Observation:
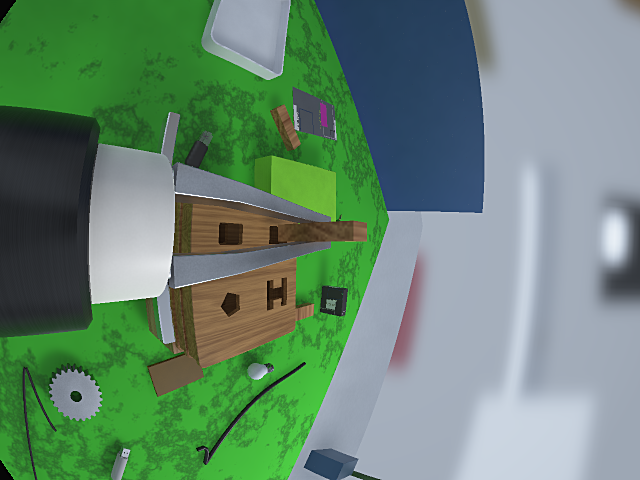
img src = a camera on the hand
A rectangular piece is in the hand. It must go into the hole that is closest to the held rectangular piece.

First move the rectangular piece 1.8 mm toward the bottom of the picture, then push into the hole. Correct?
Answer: No. Swing the rectangular piece's rear end 3 degrees toward the bottom of the picture and 3 degrees further from the camera, pivoting on its tip. Then make that move, and push it straight in.
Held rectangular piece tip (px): x=286, y=233
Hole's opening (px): x=278, y=235
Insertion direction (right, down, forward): [-0.87, -0.05, 0.48]
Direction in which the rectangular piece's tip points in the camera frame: [-0.85, 0.00, 0.53]
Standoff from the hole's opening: 8.4 mm
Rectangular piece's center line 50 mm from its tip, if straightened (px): x=342, y=235
